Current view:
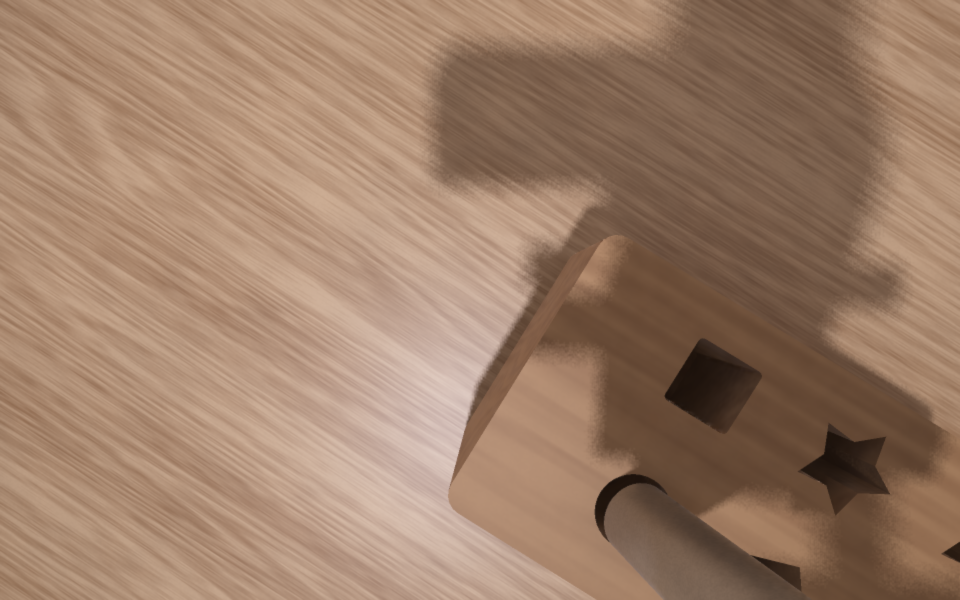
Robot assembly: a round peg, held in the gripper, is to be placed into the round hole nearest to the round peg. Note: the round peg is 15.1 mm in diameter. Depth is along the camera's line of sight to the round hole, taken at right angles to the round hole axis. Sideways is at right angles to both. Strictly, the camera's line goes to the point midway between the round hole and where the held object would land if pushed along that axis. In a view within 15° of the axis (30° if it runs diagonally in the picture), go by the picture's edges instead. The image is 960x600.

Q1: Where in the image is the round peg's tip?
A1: [638, 519]

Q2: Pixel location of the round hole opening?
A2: [633, 512]

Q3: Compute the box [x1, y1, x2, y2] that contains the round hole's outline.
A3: [594, 474, 672, 550]

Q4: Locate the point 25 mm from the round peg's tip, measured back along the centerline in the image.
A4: [710, 582]

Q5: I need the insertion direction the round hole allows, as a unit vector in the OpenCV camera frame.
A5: [0.04, -0.02, 1.00]

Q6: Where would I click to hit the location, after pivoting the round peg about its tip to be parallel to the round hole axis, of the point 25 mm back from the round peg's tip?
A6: [673, 578]

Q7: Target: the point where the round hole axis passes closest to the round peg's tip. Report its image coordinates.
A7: [637, 518]

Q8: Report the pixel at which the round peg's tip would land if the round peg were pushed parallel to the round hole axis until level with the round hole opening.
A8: [634, 512]

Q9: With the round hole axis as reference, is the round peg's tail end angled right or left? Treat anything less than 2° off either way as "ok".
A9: right

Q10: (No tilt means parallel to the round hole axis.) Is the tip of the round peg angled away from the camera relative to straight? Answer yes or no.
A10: no

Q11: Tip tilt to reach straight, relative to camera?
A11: 10° away from the camera.

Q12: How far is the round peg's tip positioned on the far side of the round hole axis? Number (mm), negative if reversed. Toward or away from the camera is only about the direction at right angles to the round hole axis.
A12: 0.2
